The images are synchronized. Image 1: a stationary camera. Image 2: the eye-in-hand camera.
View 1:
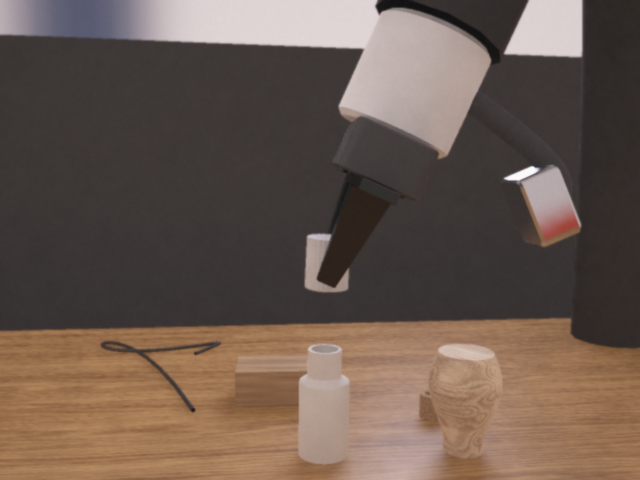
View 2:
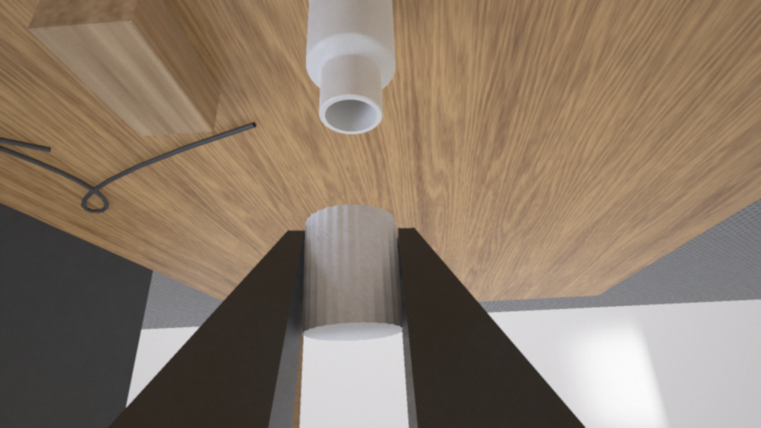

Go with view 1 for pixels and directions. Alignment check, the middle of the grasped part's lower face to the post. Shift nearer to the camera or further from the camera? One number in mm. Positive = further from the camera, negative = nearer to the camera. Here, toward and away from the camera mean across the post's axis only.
0.0
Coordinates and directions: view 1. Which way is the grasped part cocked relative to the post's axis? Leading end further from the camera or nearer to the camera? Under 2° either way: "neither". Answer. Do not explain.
neither
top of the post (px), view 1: (324, 348)
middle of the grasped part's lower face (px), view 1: (326, 287)
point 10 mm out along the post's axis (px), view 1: (325, 332)
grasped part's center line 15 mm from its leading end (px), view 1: (327, 261)
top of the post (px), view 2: (351, 116)
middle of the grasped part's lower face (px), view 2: (350, 224)
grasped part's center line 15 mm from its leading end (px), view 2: (352, 277)
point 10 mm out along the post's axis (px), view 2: (351, 143)
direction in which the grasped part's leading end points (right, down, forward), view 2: [-0.05, -0.90, 0.43]
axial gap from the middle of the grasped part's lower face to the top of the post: 36.5 mm
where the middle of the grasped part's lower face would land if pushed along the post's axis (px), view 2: (351, 115)
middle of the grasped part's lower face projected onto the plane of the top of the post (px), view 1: (325, 348)
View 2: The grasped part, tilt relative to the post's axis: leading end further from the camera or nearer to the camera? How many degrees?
2° further
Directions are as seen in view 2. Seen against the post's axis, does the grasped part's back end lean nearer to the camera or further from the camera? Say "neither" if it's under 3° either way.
neither
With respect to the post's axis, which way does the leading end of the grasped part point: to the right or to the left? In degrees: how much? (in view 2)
1° left
